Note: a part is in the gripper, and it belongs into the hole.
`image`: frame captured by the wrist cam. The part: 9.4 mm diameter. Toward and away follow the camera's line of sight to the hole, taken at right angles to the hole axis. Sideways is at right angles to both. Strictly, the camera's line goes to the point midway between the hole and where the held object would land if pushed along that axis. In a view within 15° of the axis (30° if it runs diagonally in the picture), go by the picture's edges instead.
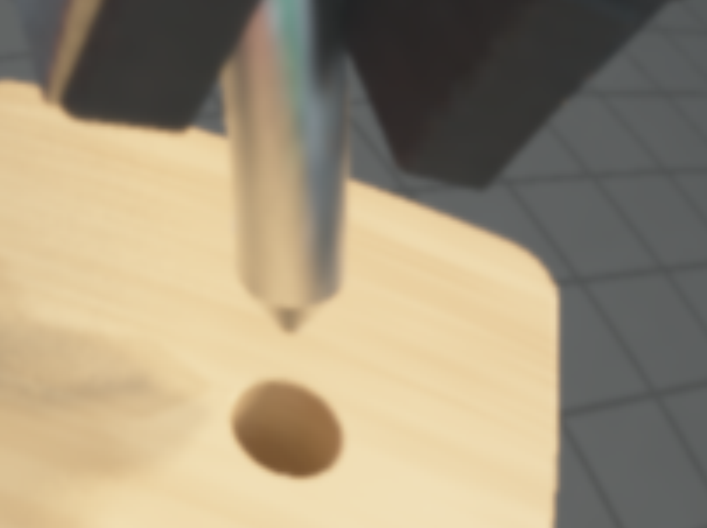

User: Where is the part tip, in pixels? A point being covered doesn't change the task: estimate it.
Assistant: (290, 326)

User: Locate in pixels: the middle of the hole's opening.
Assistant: (286, 426)

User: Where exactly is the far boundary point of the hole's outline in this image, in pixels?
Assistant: (302, 386)

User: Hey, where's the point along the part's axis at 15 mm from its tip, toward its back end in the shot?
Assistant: (289, 175)

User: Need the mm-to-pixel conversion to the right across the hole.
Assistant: 11.0

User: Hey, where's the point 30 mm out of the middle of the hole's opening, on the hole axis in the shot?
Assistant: (388, 169)

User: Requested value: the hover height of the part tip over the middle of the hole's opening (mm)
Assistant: 8.2

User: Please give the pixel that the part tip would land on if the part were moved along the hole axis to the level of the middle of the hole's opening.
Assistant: (267, 385)

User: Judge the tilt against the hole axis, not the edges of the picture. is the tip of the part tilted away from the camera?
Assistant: no

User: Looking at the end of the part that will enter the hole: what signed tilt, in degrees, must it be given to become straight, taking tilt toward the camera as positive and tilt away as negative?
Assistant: -3°

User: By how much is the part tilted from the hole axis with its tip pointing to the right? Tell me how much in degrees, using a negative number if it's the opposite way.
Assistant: 15

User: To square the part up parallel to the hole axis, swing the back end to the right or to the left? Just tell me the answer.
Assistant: right

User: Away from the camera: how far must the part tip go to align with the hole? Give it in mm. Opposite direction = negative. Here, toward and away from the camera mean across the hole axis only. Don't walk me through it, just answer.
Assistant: -3.5

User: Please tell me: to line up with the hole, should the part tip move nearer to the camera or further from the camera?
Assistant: nearer
